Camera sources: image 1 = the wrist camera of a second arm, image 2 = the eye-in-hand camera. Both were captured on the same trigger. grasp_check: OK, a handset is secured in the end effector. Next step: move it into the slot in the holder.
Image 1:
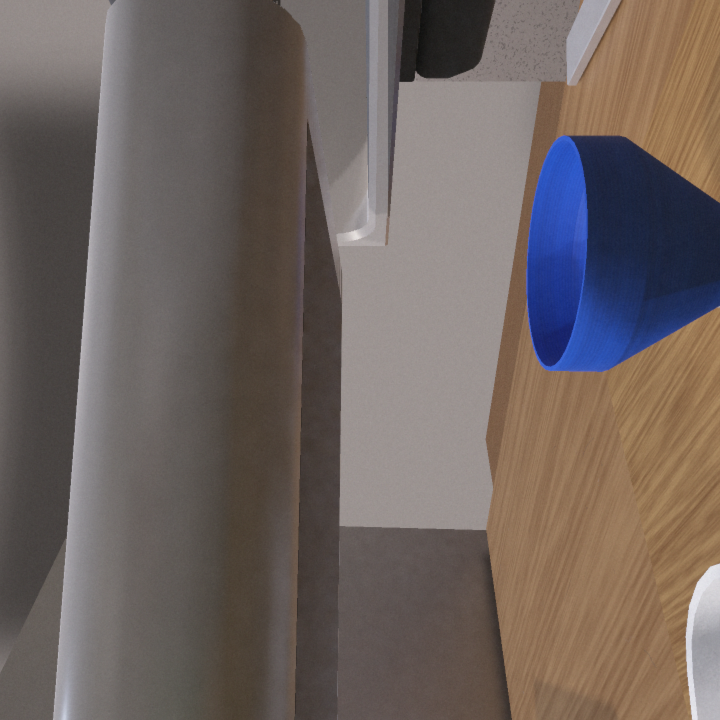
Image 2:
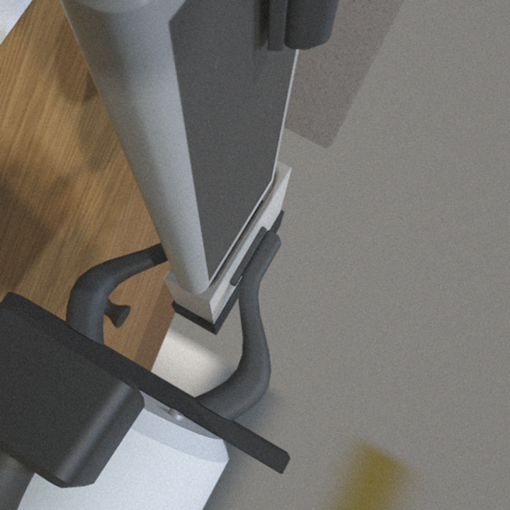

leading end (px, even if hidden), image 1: (270, 187)
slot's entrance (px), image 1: (301, 144)
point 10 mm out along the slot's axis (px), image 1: (299, 247)
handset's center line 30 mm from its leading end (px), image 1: (259, 557)
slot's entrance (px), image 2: (230, 219)
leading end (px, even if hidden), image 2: (227, 226)
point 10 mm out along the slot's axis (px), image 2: (230, 206)
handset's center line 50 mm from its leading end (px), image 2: (226, 139)
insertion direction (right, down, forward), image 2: [-0.06, 0.30, 0.95]
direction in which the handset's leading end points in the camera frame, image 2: [-0.06, 0.30, 0.95]
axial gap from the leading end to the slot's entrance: 6.7 mm
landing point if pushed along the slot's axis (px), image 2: (227, 234)
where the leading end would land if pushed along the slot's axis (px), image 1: (272, 114)

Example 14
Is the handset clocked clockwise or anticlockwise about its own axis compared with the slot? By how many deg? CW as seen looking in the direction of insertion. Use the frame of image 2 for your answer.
0 deg

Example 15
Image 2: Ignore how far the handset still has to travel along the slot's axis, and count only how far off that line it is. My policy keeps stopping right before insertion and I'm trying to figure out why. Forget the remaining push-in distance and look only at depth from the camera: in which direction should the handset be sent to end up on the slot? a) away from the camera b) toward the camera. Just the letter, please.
a

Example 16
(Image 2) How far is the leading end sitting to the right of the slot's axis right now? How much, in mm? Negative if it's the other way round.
-1.1

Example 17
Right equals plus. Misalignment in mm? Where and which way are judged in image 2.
-1.1 mm

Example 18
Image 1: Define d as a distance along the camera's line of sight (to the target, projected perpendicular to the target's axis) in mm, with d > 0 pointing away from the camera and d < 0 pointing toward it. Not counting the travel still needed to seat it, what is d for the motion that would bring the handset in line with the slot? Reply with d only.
5.0
